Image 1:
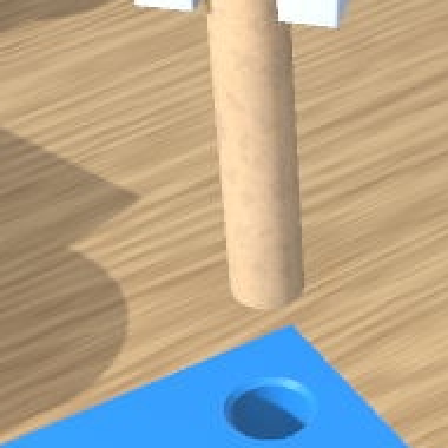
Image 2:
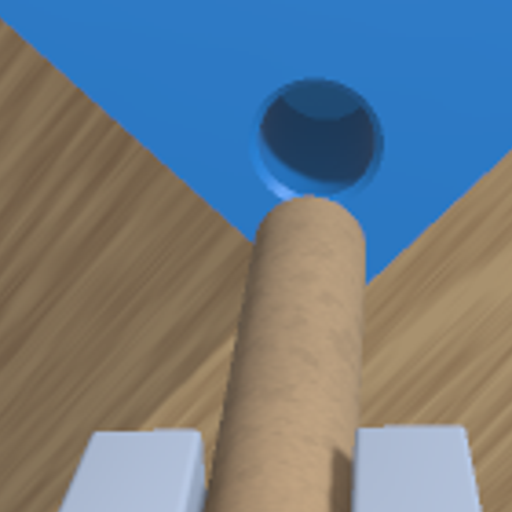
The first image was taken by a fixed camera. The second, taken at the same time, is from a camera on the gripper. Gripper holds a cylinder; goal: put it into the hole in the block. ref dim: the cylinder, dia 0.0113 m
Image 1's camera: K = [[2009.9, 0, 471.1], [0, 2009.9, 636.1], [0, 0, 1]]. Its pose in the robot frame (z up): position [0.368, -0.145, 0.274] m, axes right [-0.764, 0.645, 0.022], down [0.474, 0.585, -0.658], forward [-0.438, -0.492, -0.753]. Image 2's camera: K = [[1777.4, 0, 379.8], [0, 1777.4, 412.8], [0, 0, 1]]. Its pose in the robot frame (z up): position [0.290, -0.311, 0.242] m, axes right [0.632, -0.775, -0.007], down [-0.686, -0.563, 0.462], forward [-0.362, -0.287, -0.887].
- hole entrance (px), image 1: [270, 407]
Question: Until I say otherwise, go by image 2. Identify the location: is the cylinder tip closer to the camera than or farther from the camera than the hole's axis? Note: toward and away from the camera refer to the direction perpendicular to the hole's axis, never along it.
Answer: farther
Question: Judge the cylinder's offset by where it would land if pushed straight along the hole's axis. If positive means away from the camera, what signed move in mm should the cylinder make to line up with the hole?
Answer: -3 mm
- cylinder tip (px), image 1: [267, 285]
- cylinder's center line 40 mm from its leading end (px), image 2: [288, 439]
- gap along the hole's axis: 22 mm
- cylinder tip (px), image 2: [309, 249]
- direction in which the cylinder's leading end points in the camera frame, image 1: [-0.02, 0.66, 0.75]
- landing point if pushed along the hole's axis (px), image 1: [274, 393]
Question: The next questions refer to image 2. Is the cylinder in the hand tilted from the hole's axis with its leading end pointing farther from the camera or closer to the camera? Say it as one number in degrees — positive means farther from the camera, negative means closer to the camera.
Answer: 0
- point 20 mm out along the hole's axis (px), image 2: [308, 209]
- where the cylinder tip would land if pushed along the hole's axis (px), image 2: [318, 173]
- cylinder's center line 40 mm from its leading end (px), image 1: [251, 56]
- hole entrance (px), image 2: [316, 144]
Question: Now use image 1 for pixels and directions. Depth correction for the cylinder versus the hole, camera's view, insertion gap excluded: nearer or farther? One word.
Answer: nearer
